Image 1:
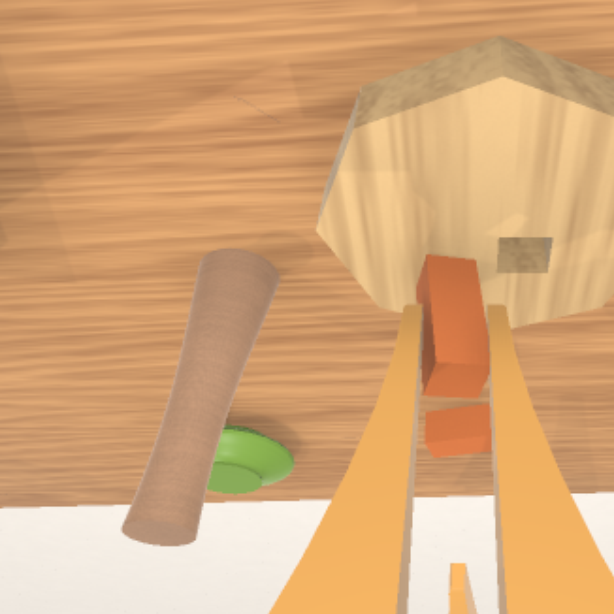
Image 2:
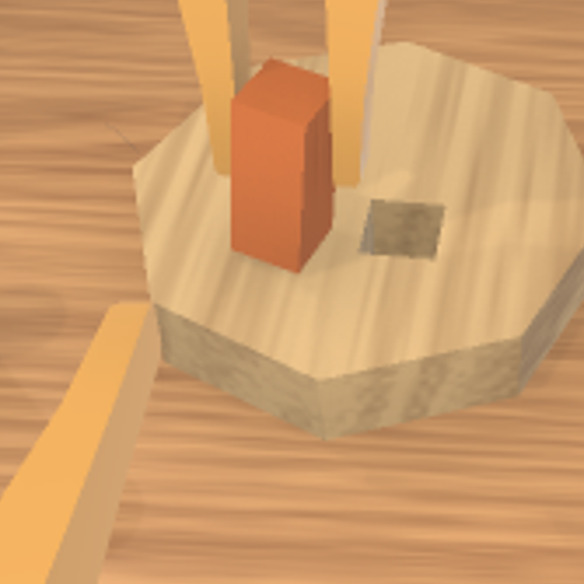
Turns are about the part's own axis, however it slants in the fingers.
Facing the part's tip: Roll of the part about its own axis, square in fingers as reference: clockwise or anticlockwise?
Anticlockwise

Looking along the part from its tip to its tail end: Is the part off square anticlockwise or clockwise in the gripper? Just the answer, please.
Anticlockwise

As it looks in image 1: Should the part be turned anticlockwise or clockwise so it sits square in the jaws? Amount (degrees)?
Anticlockwise, 15°

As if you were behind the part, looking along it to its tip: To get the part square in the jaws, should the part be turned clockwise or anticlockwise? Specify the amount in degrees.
Anticlockwise, 15°
